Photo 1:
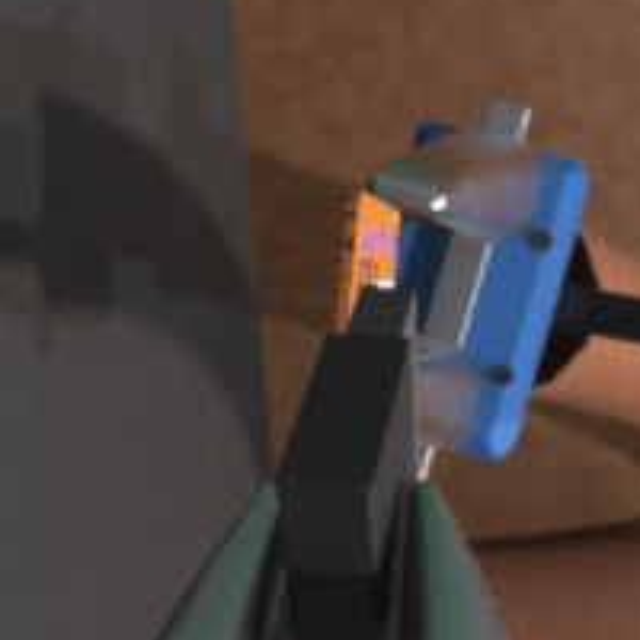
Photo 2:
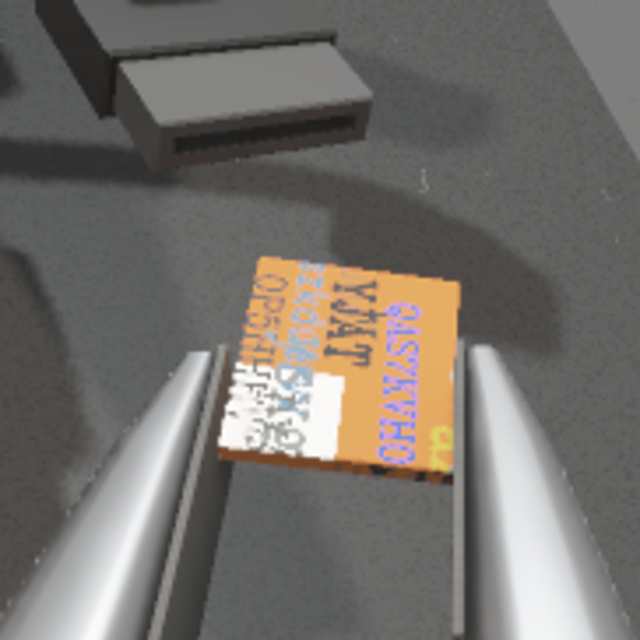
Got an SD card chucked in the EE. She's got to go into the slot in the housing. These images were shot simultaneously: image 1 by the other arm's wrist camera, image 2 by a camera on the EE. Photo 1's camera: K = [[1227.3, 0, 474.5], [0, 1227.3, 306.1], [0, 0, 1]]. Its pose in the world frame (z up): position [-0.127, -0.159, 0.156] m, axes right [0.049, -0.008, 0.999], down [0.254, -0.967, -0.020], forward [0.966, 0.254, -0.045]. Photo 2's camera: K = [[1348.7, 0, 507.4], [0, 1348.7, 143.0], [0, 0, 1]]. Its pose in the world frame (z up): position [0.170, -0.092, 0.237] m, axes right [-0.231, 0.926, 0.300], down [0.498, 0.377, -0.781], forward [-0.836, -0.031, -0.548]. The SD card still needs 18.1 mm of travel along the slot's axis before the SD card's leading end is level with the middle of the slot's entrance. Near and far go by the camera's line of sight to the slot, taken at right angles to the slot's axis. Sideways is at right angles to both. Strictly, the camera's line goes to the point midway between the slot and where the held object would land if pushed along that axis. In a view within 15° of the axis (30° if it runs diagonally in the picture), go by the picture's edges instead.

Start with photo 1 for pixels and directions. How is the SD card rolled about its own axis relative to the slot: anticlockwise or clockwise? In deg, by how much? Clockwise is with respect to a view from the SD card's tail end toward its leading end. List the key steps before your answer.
Across its leading end, its midline runs from (338, 354) to (354, 191)
Matched to the slot, that would run from (341, 355) to (351, 191)
So it's rolled about 2° anticlockwise
=> 2° anticlockwise
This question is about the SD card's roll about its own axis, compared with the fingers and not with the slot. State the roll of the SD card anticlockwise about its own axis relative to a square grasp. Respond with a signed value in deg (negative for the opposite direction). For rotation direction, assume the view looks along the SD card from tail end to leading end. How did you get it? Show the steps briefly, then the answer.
Across its leading end, its midline runs from (338, 354) to (354, 191)
Square in the fingers, that would run from (324, 351) to (369, 194)
So it's rolled about 10° clockwise
=> -10
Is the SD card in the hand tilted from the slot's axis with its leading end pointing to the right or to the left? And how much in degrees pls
11° left
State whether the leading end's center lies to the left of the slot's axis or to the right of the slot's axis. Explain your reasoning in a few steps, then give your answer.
Leading end at (346, 273), slot at (392, 376)
Gap along the axis ≈ 18.1 mm
Pushed straight in, it lands at (321, 340)
Its miss has a component of 77.8 px to the left
Scale that way ≈ 7.44 px/mm
Offset = 77.8 / 7.44 = 10.5 mm
=> Left
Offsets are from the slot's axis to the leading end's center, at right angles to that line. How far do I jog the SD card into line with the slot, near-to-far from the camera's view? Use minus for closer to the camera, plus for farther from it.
+2.2 mm
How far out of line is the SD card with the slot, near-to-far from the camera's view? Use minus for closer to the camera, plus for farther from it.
-2.2 mm
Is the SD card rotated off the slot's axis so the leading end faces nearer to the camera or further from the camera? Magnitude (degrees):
30° nearer
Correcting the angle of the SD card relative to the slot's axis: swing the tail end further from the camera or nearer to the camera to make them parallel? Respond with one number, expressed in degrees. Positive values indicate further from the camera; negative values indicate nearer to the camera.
-30
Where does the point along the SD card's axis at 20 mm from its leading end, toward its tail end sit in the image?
(373, 277)
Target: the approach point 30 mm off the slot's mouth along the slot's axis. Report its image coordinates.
(421, 267)
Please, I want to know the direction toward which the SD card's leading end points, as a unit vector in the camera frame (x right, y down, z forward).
[-0.12, 0.00, -0.99]
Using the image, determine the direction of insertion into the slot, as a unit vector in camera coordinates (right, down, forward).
[-0.09, 0.52, -0.85]
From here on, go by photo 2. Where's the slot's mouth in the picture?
(268, 134)
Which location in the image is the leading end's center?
(359, 275)
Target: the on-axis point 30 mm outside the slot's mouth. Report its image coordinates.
(381, 286)
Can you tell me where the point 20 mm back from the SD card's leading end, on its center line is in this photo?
(346, 386)
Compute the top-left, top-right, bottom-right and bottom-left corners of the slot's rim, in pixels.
(174, 137), (357, 113), (354, 130), (172, 156)
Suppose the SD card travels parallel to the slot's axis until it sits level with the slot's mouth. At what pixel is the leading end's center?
(295, 187)
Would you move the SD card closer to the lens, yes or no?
Yes
